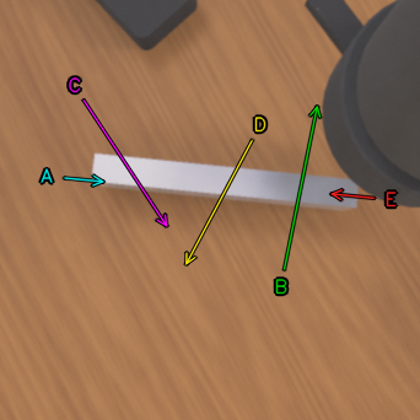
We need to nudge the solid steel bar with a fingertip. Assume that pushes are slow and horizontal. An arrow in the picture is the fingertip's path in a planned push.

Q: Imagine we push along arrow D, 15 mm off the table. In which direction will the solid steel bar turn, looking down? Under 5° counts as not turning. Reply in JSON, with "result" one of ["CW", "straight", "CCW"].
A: {"result": "CW"}
